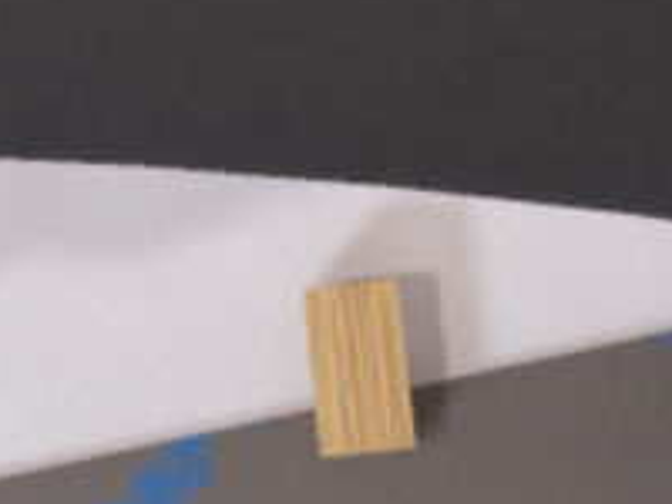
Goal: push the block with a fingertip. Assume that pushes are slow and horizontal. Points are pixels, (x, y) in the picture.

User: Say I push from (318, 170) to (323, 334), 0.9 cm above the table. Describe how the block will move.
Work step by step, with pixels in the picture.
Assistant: In the picture, it goes mostly down.
The center of mass is at (357, 369).
The push's line passes left of the center of mass.
Pushing down, left of the center of mass, turns it counterclockwise.
Answer: It slides, and turns counterclockwise by about 30° (seen from above).
